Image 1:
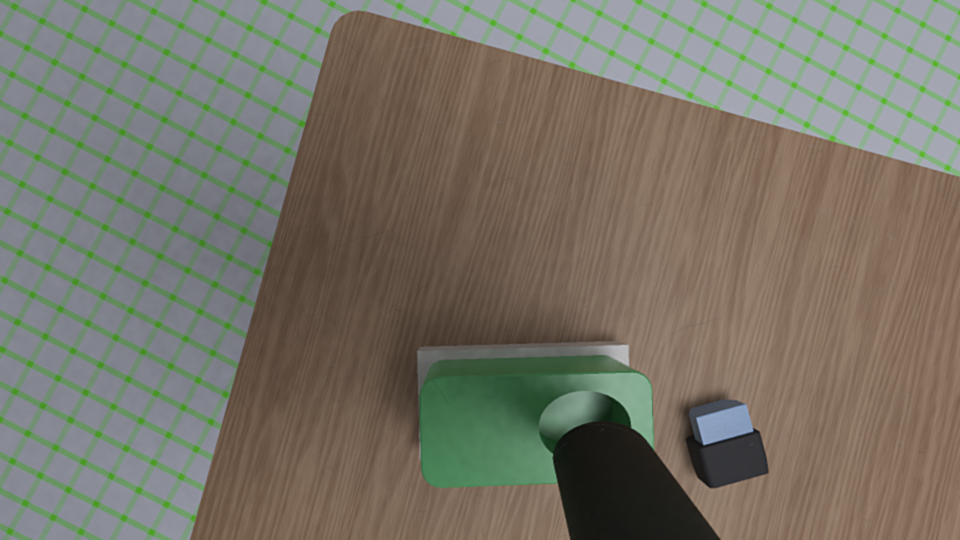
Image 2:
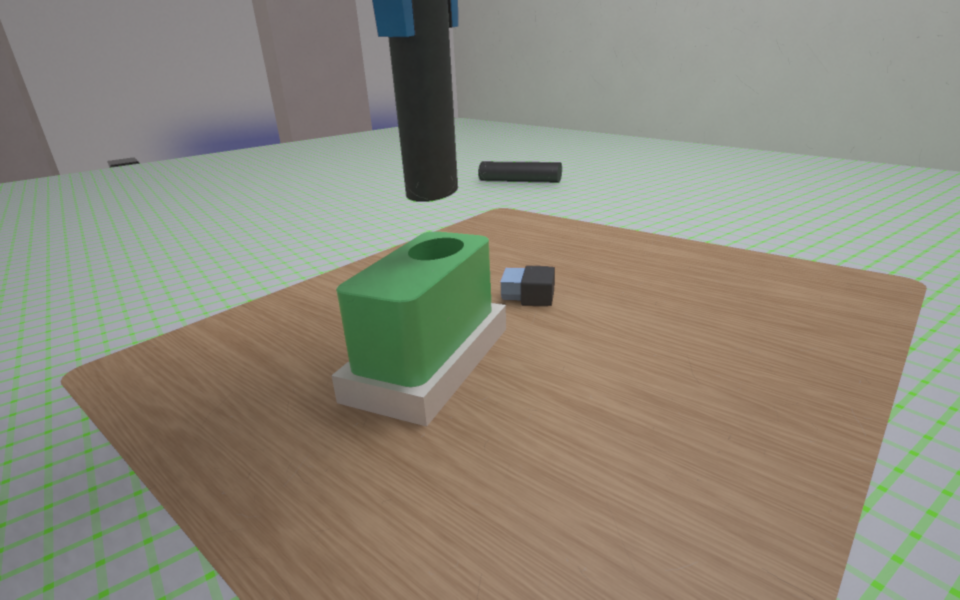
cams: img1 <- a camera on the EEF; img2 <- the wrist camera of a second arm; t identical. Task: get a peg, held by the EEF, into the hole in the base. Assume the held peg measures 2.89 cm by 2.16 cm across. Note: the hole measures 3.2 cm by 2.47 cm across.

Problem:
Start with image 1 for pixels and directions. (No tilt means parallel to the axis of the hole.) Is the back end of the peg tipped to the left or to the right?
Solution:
left
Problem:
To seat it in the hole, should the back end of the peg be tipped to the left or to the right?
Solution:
right
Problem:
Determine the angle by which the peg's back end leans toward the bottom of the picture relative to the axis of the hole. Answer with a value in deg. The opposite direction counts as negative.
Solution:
3
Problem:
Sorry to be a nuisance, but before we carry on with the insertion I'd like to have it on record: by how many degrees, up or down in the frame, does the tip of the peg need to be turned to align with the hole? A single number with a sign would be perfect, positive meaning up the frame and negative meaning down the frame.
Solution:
-3°
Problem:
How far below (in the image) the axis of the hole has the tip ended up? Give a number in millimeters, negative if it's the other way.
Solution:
1
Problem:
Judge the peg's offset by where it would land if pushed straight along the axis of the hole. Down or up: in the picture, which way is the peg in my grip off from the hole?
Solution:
down
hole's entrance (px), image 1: (585, 427)
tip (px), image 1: (602, 457)
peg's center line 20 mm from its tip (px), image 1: (616, 488)
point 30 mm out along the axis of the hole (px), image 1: (608, 456)
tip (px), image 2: (432, 190)
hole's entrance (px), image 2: (436, 248)
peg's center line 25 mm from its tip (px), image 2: (427, 133)
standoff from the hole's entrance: 28 mm
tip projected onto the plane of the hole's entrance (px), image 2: (437, 249)
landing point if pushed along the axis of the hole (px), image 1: (581, 430)
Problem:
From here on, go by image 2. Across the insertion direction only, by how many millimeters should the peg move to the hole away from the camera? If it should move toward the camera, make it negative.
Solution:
+2 mm
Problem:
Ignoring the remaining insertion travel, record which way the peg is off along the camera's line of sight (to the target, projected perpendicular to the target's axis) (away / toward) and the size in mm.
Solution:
Toward, 2 mm
